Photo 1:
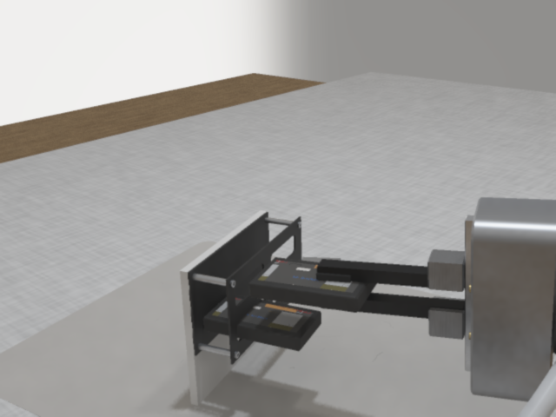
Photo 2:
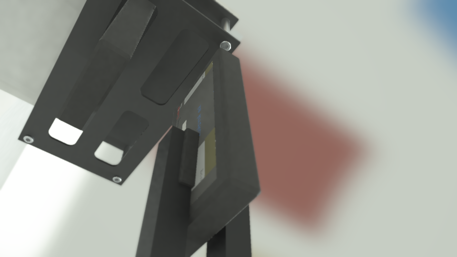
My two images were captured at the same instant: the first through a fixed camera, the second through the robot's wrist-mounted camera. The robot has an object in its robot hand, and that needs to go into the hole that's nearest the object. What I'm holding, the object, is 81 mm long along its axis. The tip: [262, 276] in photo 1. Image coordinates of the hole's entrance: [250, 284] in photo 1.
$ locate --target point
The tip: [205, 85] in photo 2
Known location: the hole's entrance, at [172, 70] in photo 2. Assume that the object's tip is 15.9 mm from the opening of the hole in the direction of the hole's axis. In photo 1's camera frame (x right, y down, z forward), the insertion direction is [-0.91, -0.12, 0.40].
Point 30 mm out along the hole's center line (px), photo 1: [286, 290]
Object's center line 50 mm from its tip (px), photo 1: [326, 284]
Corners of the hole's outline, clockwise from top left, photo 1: [234, 287], [263, 261], [264, 280], [235, 308]
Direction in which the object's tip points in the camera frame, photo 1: [-0.90, -0.08, 0.43]
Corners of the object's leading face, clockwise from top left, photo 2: [220, 48], [237, 59], [191, 117], [176, 110]
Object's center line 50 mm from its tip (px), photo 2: [205, 157]
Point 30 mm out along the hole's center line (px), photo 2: [164, 101]
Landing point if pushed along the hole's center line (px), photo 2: [206, 70]
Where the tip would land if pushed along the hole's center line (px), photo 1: [242, 272]

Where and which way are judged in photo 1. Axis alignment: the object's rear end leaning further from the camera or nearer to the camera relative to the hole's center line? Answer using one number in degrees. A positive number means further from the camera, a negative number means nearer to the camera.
-2

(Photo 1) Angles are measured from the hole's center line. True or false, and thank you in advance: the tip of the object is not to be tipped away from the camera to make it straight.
True

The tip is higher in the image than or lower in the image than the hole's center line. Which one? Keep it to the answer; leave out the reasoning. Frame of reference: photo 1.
Higher

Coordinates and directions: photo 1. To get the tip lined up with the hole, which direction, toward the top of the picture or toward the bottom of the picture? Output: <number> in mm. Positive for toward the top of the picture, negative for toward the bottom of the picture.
-7.3

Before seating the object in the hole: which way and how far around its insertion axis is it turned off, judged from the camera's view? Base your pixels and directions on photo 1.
counterclockwise 3°

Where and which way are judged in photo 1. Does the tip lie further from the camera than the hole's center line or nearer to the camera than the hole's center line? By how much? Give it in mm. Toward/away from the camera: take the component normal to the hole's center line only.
Nearer, 16.3 mm

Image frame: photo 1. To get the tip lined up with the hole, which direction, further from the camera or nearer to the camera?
Further

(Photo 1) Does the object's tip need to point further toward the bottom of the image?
No

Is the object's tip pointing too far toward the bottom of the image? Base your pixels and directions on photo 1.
Yes
